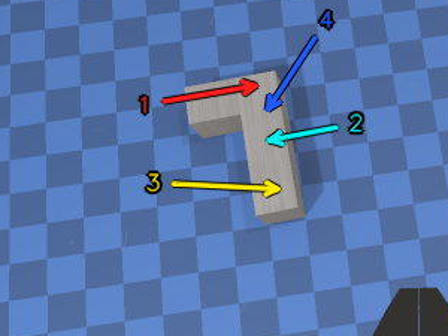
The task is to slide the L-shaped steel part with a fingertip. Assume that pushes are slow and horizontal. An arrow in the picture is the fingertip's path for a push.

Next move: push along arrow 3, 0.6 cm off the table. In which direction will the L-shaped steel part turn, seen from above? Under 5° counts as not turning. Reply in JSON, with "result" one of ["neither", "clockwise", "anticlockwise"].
{"result": "anticlockwise"}
